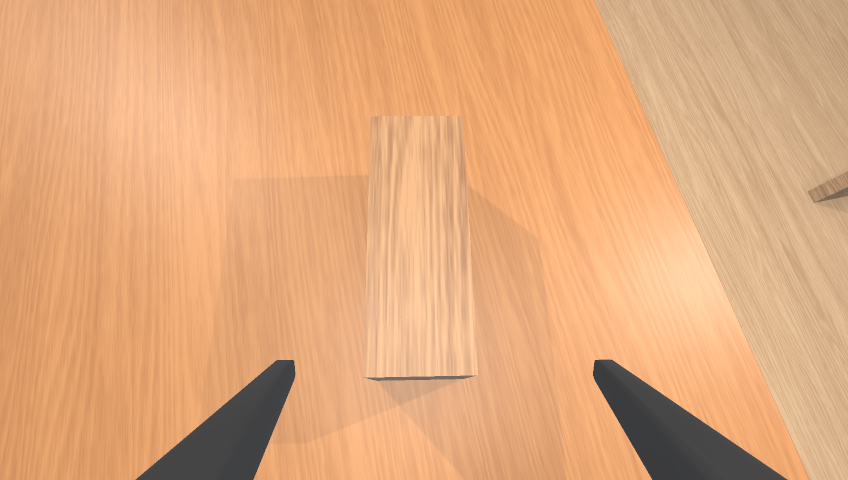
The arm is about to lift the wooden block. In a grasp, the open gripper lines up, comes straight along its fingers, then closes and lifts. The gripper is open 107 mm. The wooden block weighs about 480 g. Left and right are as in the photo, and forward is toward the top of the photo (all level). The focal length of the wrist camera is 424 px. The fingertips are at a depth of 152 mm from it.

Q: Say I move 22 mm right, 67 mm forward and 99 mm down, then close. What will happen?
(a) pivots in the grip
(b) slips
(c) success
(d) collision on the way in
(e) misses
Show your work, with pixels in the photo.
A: Open fingertips: [382, 264] and [552, 265]
Their height above the table: 59 mm
Way in: a finger hits the wooden block at [372, 285].
Answer: d

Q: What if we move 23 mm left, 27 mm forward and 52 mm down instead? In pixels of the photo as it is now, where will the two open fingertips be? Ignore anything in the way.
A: [281, 316] and [498, 316]

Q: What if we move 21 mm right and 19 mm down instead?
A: [361, 370] and [627, 370]
